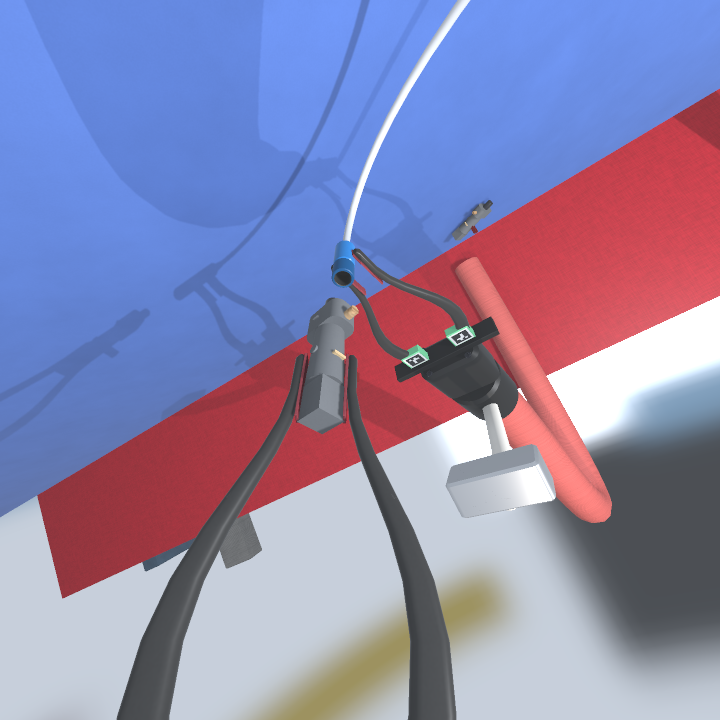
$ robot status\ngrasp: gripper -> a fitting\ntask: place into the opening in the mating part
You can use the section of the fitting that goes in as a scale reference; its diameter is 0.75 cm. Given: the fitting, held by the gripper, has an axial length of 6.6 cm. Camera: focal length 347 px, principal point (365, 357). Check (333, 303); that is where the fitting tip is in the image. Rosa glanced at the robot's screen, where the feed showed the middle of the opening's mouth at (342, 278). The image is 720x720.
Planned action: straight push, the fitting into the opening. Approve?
No. Move the fitting 4 mm right and 1 mm away from the camera. Then push it straight in.
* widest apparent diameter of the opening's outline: 16 px
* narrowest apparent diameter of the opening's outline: 14 px
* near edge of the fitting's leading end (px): (333, 297)
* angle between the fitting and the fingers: 0 degrees
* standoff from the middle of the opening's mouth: 24 mm
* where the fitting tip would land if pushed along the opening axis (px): (336, 275)
